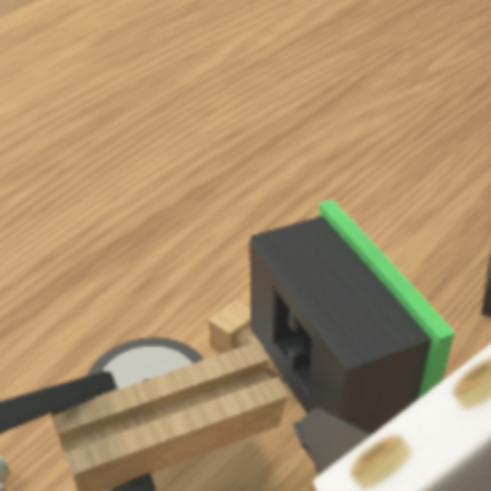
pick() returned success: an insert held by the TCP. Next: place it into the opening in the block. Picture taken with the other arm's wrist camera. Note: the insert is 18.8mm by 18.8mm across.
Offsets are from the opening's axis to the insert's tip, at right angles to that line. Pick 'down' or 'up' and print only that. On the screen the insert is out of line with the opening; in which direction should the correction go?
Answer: up
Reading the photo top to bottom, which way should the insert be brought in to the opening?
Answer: Toward the top
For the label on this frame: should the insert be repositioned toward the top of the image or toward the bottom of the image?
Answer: Top
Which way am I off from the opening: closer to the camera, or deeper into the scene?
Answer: Deeper into the scene.
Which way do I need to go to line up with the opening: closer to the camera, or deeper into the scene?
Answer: Closer to the camera.
